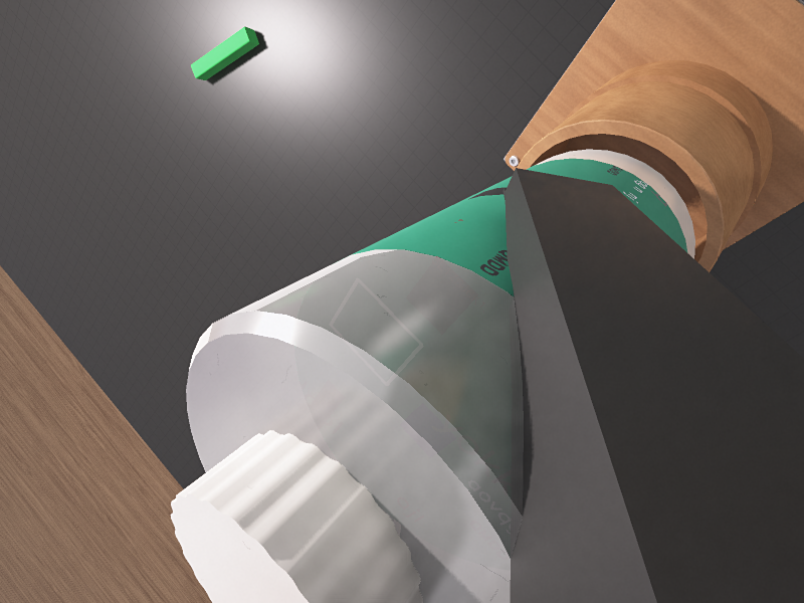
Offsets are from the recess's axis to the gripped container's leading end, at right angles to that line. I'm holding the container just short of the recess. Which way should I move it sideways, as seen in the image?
Left.
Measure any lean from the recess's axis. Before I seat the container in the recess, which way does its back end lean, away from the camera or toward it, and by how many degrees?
Toward the camera, by 15.1 degrees.
